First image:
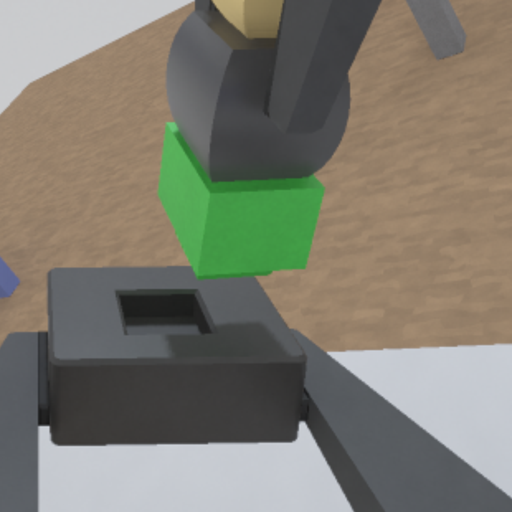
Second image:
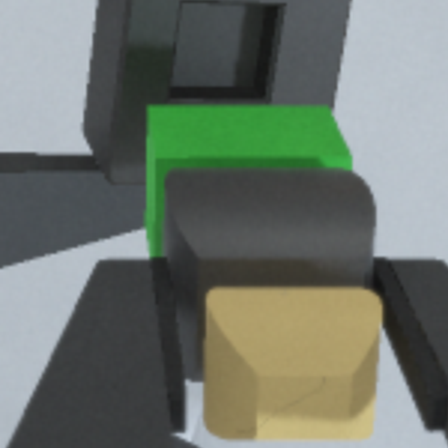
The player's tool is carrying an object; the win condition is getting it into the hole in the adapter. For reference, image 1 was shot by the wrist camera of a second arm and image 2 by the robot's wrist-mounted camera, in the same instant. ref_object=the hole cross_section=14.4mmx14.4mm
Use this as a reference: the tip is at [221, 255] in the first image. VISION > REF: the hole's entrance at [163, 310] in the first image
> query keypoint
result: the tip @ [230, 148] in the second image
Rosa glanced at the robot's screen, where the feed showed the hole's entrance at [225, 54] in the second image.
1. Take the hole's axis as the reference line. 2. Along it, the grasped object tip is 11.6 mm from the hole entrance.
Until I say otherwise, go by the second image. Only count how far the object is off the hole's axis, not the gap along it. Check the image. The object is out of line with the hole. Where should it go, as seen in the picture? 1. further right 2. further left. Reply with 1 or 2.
1
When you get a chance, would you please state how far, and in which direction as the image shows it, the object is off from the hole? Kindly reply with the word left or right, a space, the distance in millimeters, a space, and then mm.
left 3 mm
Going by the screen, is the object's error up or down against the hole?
The error is down on the screen.
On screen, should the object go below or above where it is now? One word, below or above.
above
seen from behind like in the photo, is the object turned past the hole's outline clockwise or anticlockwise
anticlockwise
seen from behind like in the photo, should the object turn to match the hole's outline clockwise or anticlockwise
clockwise
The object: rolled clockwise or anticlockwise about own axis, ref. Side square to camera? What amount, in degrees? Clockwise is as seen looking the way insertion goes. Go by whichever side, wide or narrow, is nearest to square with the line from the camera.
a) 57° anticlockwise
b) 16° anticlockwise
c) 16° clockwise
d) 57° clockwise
c
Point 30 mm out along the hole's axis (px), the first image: [171, 149]
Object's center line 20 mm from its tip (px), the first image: [239, 152]
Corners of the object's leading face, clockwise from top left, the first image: [177, 237], [242, 233], [268, 275], [197, 279]
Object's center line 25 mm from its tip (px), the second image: [257, 245]
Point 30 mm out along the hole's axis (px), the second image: [306, 146]
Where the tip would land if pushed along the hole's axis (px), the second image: [204, 112]
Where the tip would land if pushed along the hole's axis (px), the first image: [216, 315]
